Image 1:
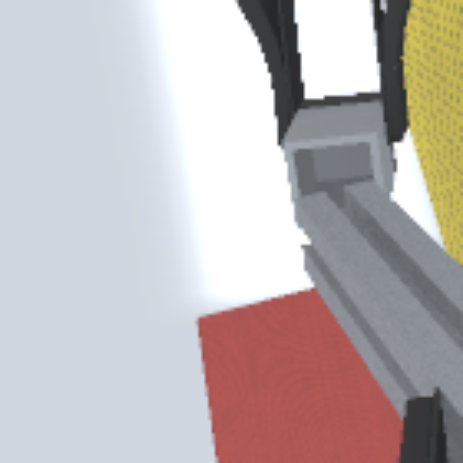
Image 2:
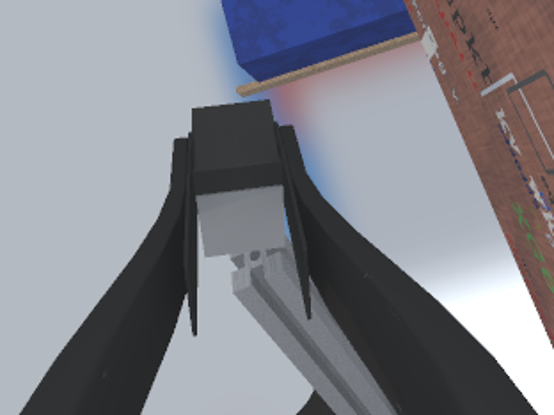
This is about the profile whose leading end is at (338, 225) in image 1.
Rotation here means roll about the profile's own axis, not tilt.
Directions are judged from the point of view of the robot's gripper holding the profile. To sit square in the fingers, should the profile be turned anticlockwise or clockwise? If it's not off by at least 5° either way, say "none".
none
